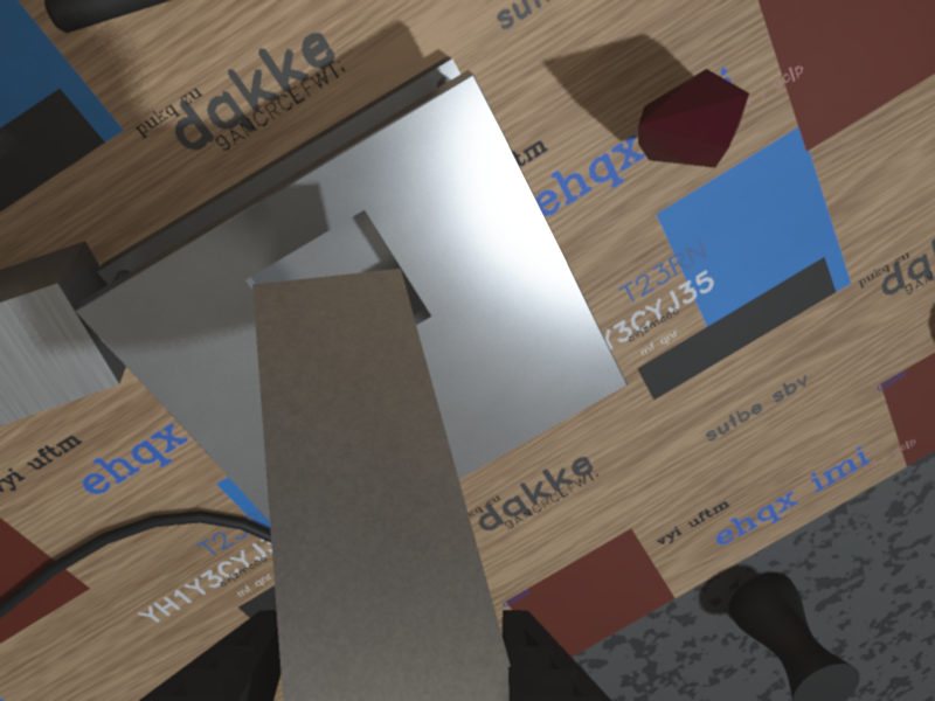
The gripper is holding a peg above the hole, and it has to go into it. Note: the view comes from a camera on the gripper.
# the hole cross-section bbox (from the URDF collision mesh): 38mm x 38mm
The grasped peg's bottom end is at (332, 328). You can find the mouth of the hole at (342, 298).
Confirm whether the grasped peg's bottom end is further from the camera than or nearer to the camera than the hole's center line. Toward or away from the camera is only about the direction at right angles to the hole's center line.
Nearer
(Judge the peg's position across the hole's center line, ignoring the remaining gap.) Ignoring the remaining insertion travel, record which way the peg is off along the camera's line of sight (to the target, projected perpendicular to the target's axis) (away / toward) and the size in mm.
Toward, 7 mm
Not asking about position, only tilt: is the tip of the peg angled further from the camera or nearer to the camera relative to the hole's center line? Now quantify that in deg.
18° nearer
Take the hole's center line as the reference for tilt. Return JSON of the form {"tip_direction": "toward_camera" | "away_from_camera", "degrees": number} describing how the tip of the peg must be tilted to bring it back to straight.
{"tip_direction": "away_from_camera", "degrees": 18}
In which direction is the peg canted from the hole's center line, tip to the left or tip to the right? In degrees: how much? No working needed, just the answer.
1° left
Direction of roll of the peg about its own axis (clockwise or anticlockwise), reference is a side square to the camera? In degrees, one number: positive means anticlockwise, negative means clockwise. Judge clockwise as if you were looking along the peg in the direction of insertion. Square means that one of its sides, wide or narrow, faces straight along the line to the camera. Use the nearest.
-3
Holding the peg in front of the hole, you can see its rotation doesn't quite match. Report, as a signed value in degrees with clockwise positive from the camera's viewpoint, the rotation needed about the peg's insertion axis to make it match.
-27 degrees
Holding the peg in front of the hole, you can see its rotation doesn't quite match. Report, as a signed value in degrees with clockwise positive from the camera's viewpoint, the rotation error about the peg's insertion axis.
+27 degrees
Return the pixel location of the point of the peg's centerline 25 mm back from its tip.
(345, 406)
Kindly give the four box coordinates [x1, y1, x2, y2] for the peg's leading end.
[252, 268, 400, 384]
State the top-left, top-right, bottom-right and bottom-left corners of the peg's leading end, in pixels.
(252, 284), (400, 268), (400, 366), (270, 384)
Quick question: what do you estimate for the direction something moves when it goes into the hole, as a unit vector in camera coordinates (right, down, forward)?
[-0.20, -0.46, 0.87]
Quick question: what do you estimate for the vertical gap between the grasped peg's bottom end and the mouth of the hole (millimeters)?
34
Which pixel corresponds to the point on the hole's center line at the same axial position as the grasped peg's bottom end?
(350, 353)
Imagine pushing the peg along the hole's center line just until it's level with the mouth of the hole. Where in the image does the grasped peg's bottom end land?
(326, 276)
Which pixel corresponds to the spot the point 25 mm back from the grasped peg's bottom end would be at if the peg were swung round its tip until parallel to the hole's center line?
(338, 379)
